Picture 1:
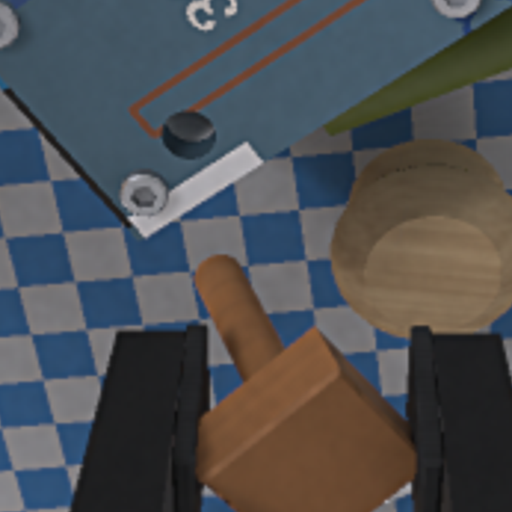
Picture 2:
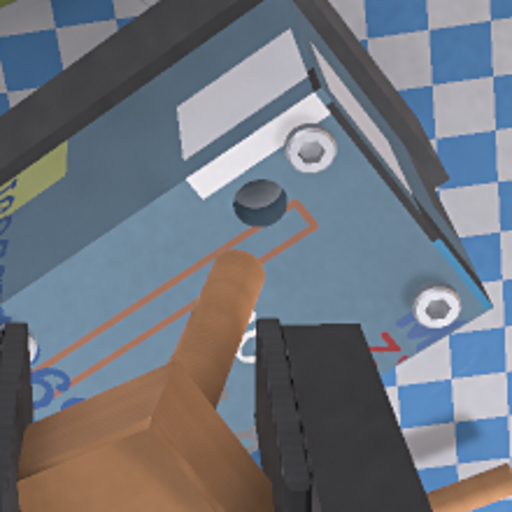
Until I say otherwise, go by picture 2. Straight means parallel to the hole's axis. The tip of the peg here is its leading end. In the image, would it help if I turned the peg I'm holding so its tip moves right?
No
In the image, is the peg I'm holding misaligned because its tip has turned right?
Yes
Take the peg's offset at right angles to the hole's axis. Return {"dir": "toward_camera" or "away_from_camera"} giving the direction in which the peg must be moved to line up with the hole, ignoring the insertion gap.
{"dir": "away_from_camera"}
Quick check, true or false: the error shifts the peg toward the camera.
True
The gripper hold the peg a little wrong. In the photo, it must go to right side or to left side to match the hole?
Right side
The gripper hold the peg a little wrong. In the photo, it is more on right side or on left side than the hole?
Left side
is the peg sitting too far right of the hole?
no
